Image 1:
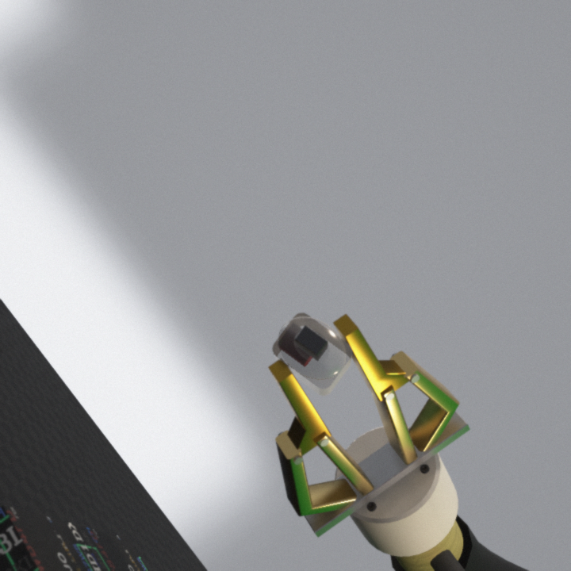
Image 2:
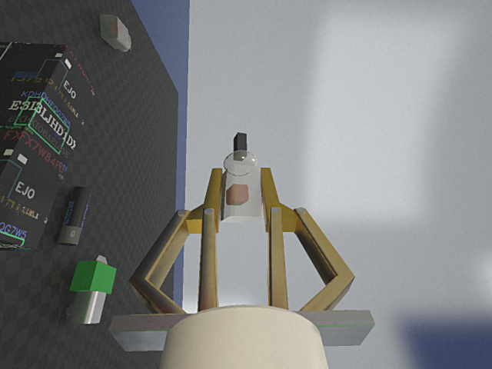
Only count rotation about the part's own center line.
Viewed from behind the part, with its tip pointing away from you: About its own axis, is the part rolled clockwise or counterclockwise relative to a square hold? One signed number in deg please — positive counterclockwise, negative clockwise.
-19
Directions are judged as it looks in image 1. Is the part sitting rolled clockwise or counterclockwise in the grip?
counterclockwise
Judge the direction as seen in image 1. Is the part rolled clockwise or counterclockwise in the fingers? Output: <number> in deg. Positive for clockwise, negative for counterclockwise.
-19
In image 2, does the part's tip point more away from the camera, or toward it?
away
